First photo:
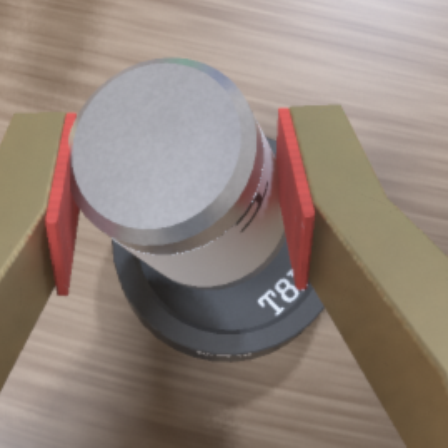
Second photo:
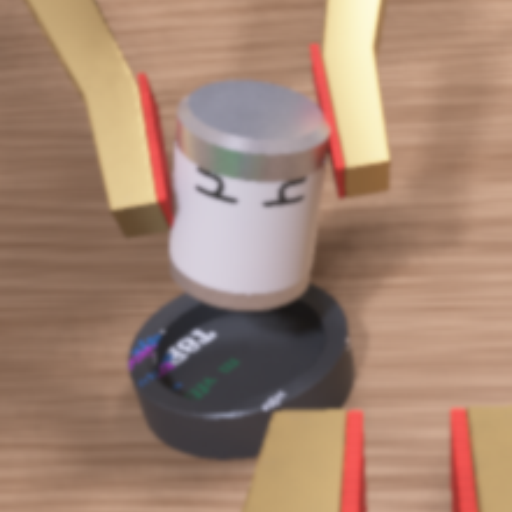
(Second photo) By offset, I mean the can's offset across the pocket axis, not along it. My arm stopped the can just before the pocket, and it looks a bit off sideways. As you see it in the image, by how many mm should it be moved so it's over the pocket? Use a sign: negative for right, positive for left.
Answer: +3.7 mm

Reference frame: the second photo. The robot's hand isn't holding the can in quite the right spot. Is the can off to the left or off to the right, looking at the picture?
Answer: It's off to the right.

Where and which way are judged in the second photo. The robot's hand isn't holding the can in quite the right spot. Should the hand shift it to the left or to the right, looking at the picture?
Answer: It should shift it to the left.

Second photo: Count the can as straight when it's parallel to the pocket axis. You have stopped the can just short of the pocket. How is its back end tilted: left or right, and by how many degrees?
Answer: Right, 15.2°

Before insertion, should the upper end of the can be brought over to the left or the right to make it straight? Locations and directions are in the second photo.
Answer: left
